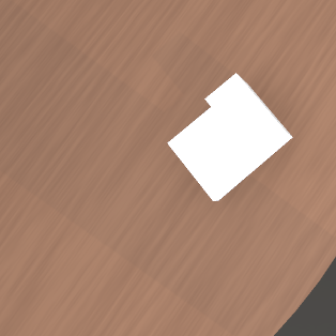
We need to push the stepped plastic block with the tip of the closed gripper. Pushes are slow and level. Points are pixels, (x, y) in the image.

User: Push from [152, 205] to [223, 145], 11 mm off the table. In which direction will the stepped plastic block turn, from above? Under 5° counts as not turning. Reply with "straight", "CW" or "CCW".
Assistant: straight
